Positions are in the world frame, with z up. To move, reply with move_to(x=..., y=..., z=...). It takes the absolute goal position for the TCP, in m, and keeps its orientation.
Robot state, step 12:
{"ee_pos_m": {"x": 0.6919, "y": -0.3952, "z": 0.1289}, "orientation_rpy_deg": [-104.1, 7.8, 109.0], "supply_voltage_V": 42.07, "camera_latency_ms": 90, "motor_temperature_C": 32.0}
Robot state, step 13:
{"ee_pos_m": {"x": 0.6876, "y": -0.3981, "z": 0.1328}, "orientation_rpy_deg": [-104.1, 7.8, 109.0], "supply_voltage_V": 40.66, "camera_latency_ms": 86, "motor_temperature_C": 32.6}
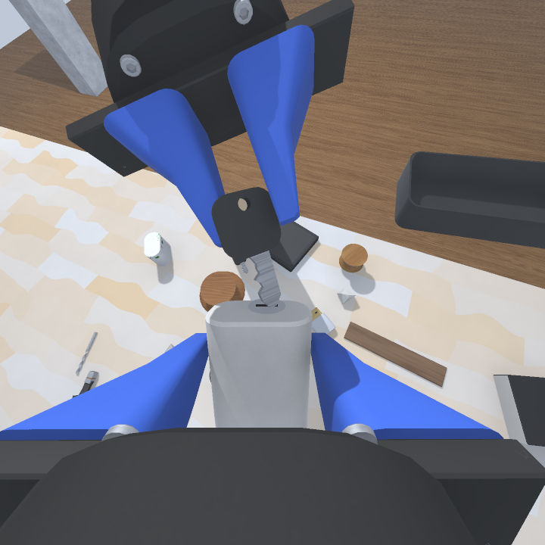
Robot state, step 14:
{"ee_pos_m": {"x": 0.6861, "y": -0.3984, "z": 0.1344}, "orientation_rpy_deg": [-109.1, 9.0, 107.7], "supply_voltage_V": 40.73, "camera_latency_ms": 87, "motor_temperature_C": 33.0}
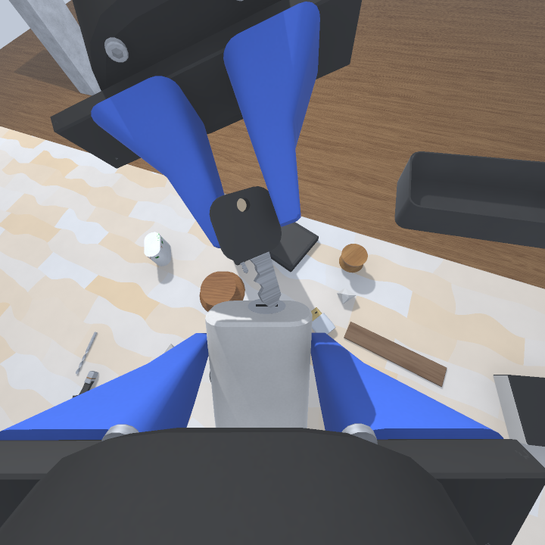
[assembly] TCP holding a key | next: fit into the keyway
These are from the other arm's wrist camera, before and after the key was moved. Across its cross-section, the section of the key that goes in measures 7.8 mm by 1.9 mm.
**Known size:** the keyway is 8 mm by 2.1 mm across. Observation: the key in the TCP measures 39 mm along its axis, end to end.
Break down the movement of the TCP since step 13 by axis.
{"x": -0.0015, "y": -0.0003, "z": 0.0016}
